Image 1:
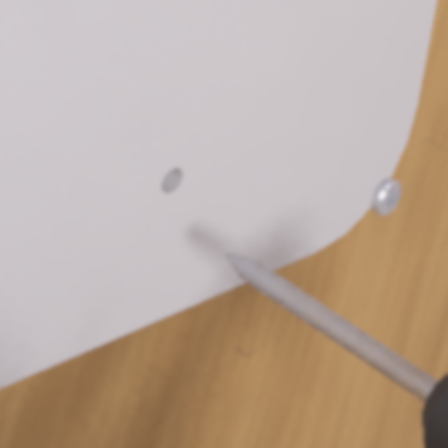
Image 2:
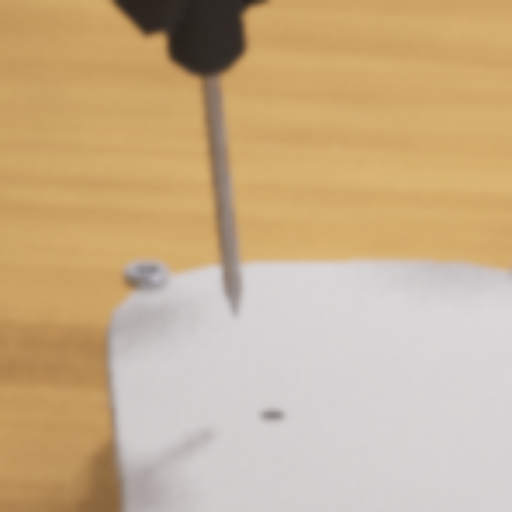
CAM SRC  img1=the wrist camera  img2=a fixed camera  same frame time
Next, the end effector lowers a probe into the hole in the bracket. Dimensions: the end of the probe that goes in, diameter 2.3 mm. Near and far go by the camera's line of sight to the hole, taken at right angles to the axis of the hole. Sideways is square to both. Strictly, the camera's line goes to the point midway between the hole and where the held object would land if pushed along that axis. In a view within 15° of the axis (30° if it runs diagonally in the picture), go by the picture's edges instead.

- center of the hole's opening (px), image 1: (172, 180)
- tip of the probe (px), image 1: (225, 253)
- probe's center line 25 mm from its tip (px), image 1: (396, 368)
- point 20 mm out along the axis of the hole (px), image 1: (303, 238)
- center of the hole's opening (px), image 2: (272, 415)
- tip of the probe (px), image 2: (236, 317)
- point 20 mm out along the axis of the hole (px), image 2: (275, 257)
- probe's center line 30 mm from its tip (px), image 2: (209, 73)
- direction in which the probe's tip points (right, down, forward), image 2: [0.08, 0.91, 0.40]
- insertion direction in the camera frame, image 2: [-0.03, 0.90, 0.43]
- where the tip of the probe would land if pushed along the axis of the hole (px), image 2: (234, 408)
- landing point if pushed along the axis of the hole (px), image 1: (151, 219)

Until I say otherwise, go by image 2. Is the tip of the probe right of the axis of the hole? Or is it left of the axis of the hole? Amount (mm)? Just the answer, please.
left, 4 mm

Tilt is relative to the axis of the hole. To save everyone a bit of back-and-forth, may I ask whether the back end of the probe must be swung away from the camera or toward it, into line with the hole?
Toward

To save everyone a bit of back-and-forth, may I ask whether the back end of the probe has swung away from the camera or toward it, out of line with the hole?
Away

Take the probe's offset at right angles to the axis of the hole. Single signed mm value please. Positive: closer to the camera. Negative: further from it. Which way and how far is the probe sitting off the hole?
-2

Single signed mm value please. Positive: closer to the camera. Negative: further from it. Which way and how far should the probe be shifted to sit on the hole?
2
